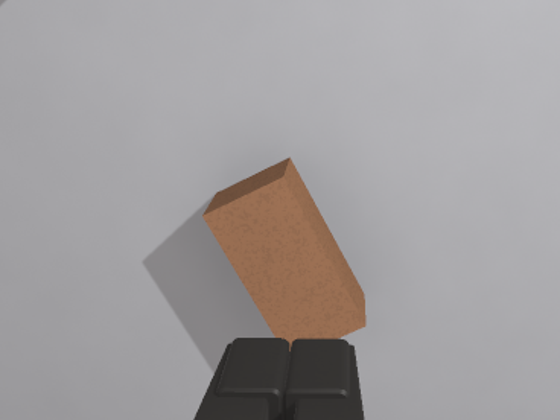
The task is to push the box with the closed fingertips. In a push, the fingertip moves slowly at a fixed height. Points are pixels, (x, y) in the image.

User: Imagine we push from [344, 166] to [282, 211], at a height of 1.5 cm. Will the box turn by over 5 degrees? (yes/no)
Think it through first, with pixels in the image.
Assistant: In the image, it goes mostly left.
The center of mass is at [289, 258].
The push's line passes above the center of mass.
Pushing left, above the center of mass, turns it counterclockwise.
Answer: yes
